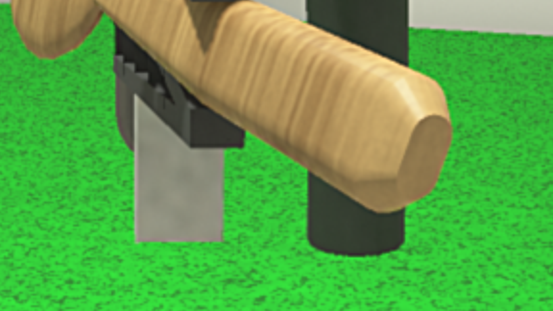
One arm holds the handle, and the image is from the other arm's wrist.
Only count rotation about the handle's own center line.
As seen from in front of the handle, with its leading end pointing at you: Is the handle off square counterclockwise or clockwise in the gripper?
clockwise
